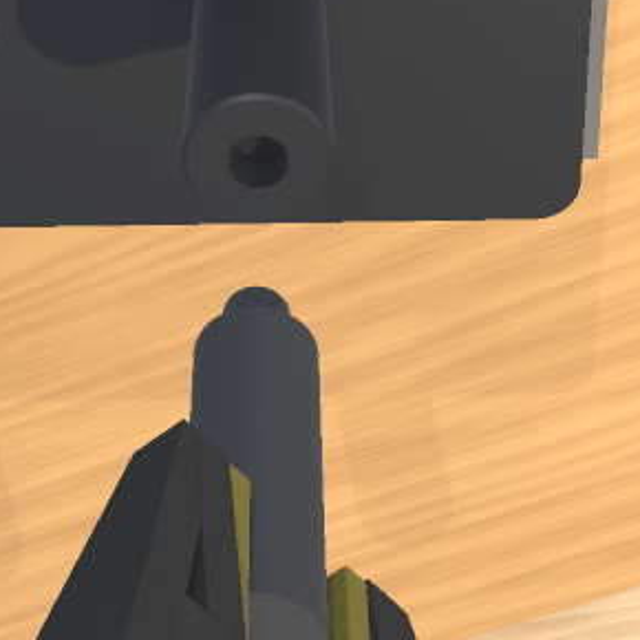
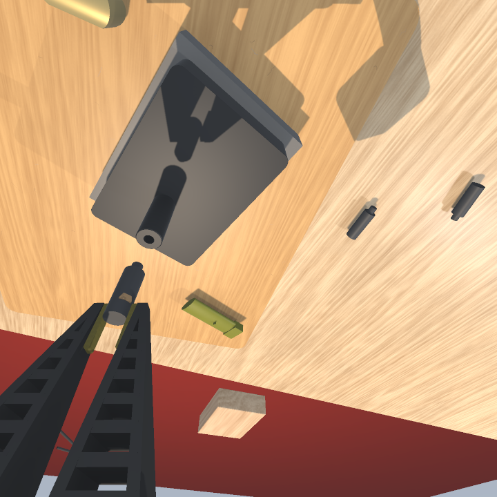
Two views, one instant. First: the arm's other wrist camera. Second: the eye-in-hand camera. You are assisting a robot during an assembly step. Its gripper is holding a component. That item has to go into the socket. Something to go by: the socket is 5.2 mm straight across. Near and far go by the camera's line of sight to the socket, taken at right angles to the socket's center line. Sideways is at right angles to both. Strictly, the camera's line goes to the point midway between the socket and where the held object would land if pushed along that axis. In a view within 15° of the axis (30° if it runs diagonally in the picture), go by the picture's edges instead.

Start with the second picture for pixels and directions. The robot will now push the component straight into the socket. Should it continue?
Yes. It's lined up and straight, so push it straight in.
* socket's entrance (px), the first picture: (258, 161)
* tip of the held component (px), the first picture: (256, 311)
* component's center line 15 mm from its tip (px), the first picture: (254, 468)
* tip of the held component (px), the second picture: (137, 265)
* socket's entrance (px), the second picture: (148, 239)
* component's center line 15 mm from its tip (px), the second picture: (126, 291)
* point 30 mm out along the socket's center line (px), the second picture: (129, 284)
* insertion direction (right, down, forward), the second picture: [0.00, -0.64, 0.77]
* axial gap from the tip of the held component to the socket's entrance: 18.7 mm
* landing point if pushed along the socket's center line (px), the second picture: (148, 239)
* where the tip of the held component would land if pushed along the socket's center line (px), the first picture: (258, 161)
